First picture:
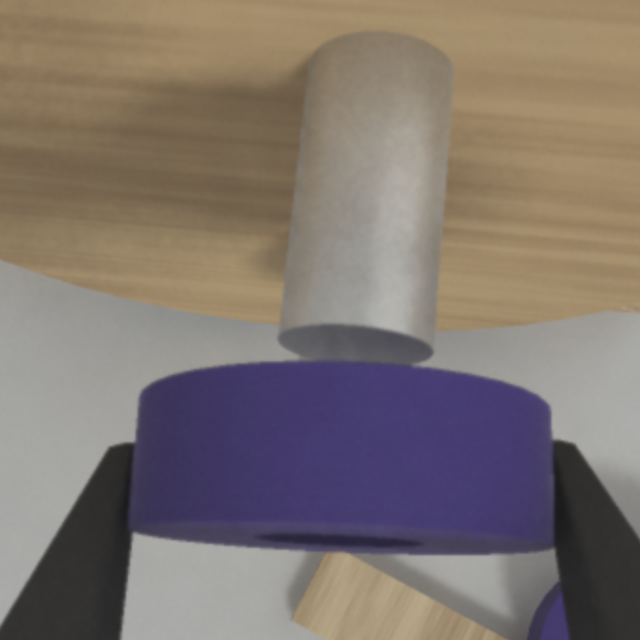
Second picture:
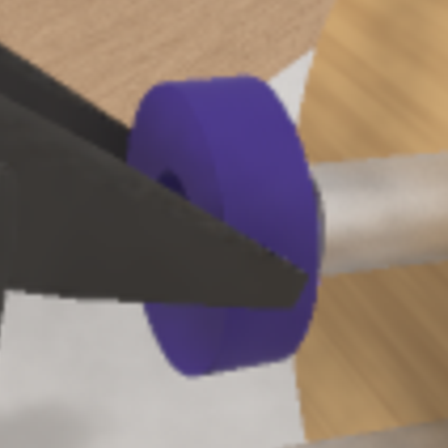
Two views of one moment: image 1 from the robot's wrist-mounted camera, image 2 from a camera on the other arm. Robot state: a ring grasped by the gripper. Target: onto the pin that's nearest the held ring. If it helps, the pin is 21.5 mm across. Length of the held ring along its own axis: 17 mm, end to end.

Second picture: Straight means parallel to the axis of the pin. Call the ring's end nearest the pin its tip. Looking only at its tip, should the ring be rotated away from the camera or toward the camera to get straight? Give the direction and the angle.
Toward the camera, 3°
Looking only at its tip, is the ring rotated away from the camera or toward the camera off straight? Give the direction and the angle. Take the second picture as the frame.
Away from the camera, 3°
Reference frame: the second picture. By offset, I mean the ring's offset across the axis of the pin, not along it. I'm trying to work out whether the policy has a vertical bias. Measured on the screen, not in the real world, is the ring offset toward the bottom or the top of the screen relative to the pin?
Top
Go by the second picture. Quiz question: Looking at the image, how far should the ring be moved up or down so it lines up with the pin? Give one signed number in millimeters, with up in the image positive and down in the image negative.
-1.5 mm
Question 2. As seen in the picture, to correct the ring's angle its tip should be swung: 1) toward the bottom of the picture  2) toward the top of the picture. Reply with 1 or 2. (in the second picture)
1
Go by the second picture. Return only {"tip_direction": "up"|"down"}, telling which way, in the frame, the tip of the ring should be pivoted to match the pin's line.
{"tip_direction": "down"}
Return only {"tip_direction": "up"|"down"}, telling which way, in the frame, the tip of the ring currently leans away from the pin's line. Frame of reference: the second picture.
{"tip_direction": "up"}
